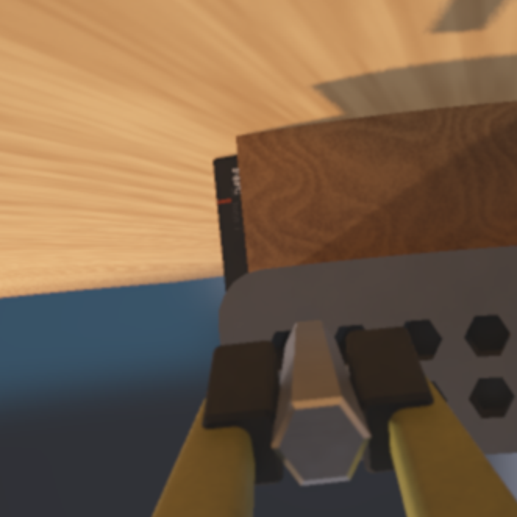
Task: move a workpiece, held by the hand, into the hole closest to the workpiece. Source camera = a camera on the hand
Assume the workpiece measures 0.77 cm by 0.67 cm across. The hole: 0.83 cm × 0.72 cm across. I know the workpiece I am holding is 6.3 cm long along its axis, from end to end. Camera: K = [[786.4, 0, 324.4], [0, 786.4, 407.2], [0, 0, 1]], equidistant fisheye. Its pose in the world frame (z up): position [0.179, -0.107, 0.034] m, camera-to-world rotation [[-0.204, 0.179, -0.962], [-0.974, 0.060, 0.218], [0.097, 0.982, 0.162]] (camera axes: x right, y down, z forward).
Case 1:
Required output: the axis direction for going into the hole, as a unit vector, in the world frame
[-1.00, -0.03, 0.00]
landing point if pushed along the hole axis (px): [336, 331]

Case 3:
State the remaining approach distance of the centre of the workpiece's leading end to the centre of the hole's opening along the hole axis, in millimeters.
Can't tell exactly from nearly end-on: about 13 to 28 mm. A look from the side would settle it.

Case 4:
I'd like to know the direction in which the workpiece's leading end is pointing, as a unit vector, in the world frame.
[-0.97, 0.23, -0.05]

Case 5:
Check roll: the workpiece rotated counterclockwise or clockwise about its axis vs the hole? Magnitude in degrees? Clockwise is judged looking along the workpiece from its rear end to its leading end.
0°

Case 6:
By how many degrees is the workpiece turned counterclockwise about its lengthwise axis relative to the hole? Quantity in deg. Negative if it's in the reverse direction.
0

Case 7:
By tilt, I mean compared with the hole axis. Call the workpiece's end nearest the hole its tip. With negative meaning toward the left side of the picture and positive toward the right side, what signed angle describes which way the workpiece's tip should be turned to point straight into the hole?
+15°

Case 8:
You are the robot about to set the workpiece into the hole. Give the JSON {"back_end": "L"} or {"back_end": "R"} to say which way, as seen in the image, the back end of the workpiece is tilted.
{"back_end": "R"}
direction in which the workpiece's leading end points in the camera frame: [-0.03, -0.20, 0.98]
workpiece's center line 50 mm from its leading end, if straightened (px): [179, 395]
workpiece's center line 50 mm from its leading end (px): [317, 408]

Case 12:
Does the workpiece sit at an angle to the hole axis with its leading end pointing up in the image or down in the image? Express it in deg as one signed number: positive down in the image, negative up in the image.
-1

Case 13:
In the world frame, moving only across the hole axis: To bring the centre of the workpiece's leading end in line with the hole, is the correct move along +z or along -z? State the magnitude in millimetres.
+z, 2.7 mm

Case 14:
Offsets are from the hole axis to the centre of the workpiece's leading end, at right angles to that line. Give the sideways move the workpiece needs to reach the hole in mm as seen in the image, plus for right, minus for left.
+2.9 mm
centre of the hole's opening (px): [352, 345]
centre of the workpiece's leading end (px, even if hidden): [310, 342]

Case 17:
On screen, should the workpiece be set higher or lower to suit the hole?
lower

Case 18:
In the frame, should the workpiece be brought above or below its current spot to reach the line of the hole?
Below
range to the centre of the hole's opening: 14.0 cm
